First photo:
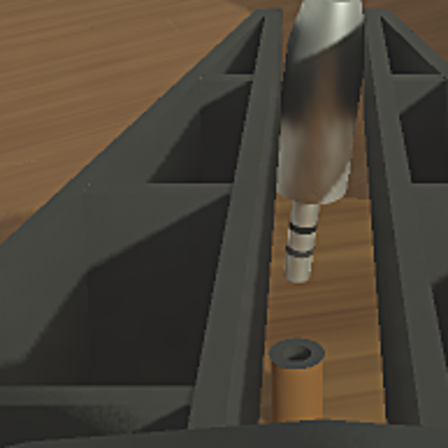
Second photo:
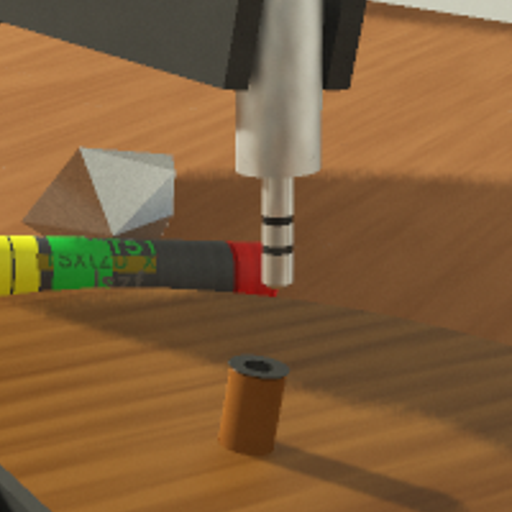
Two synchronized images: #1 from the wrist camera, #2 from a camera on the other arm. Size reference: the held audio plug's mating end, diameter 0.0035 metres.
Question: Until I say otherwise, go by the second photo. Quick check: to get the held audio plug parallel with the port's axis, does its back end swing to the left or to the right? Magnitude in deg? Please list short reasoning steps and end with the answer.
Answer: Leading end at (277, 286)
30 mm back along its center line: (279, 27)
If it were straight, that would be at (321, 29)
The difference has a component of 42.2 px to the left
At about 9.16 px/mm, that's 42.2 / 9.16 = 4.6 mm
Its back end leans asin(4.6 / 30) = 9° that way, so its leading end points to the right
Answer: 9 deg right

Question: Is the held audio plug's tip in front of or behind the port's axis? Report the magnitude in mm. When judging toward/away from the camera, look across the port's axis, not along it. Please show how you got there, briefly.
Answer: The second photo: leading end at (277, 286), port at (259, 366)
The first photo: leading end at (295, 277), port at (296, 353)
Let g be the gap along the axis, d the offset away from the second photo's camera, and s the offset to the right in the second photo
s ≈ 0.5 mm
In the second photo it looks 9.7 mm out along the axis: 0.94 g + 0.34 d = 9.7
In the first photo it looks 9.4 mm out along the axis: 0.85 g - 0.43 d + 0.3 s = 9.4
Solving: g = 10.6 mm, d = -0.6 mm
Answer: 0.6 mm in front

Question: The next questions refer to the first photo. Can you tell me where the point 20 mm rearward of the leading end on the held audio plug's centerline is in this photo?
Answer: (314, 141)

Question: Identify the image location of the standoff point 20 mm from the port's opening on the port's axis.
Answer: (295, 213)

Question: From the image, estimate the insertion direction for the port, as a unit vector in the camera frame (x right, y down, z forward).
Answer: [0.00, 0.96, 0.27]

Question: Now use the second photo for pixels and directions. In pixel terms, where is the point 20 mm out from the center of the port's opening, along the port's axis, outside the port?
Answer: (286, 206)

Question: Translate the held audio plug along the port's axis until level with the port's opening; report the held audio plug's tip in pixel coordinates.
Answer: (263, 369)

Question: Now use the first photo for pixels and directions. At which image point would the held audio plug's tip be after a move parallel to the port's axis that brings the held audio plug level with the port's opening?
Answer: (296, 350)

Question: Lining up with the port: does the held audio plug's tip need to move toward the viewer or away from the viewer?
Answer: toward

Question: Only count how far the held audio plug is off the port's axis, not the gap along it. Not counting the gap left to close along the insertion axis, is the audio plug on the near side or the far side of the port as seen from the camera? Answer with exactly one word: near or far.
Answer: far

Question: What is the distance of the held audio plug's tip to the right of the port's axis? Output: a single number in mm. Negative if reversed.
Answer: -0.1

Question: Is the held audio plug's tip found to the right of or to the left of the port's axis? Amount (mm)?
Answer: 0.1 mm left
